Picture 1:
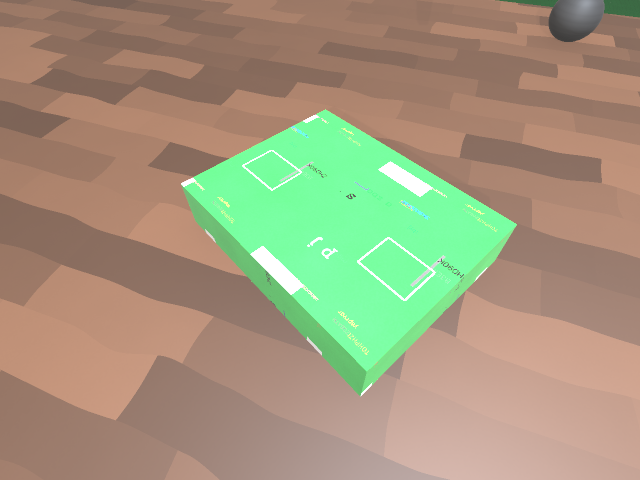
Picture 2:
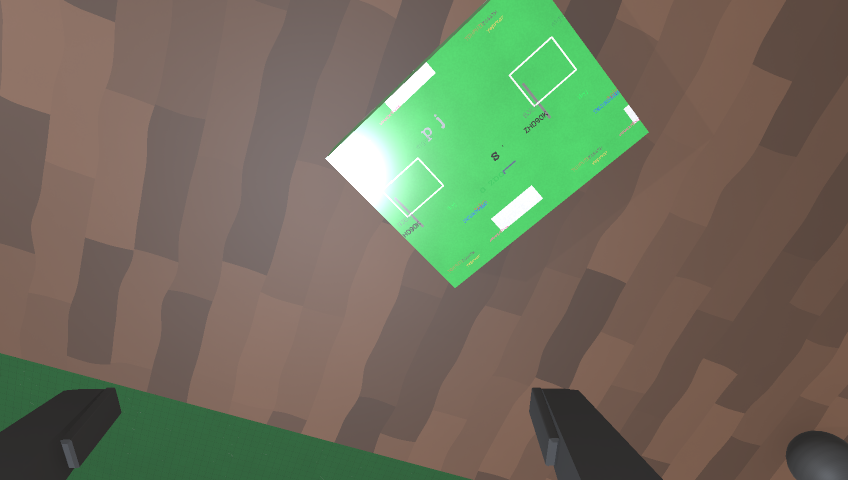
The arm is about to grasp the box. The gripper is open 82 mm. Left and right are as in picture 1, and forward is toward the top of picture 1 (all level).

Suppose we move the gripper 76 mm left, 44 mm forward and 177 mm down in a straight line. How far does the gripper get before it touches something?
About 177 mm
